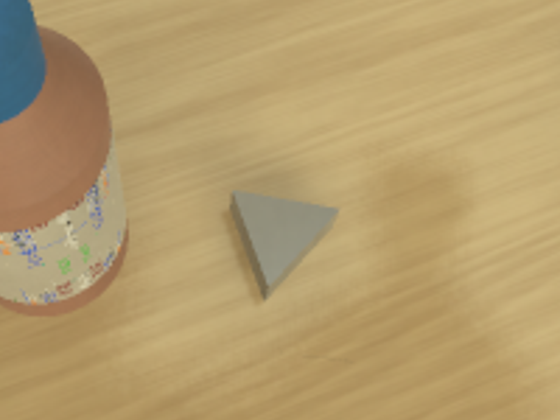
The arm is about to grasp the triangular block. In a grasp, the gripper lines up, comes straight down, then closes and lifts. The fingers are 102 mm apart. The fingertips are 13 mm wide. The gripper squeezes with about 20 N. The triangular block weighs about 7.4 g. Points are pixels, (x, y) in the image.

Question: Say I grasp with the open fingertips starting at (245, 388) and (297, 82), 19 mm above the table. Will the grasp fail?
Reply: Yes
